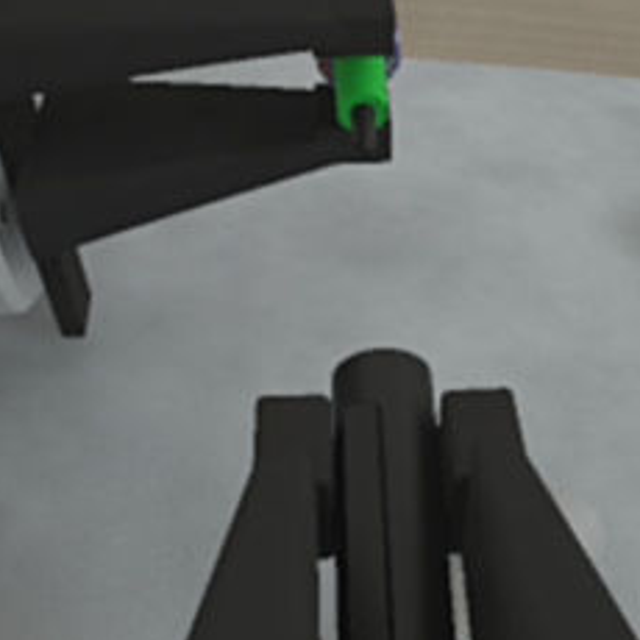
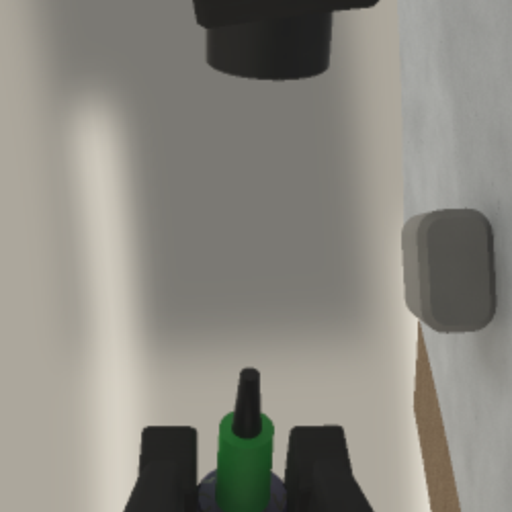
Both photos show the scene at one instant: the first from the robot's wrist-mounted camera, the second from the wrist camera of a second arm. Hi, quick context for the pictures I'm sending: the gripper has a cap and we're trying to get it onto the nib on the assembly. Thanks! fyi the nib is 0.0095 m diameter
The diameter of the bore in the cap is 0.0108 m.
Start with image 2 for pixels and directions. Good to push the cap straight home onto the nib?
Yes. It's lined up and straight, so guide it straight on.
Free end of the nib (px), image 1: (365, 154)
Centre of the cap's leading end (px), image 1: (381, 377)
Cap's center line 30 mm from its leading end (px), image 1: (393, 586)
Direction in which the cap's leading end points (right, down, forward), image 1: [-0.02, -0.75, 0.66]
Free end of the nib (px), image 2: (249, 373)
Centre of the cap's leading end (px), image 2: (267, 63)
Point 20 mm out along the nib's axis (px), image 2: (256, 254)
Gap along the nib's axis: 44.8 mm
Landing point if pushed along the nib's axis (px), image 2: (252, 373)
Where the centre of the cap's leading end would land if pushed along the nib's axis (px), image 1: (365, 156)
